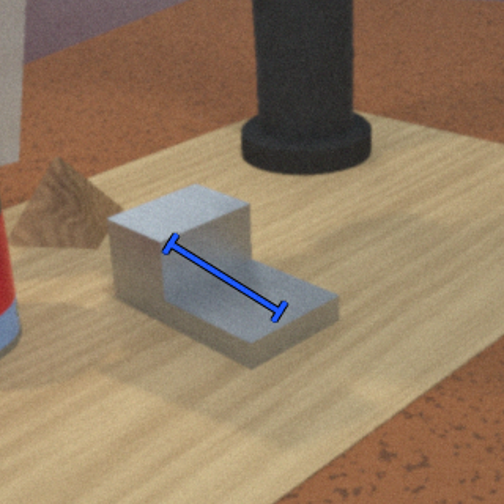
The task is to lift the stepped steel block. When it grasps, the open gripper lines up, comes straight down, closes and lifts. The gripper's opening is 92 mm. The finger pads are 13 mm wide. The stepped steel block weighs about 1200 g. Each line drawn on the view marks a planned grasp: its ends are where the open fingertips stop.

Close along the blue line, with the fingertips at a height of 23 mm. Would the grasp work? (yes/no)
no
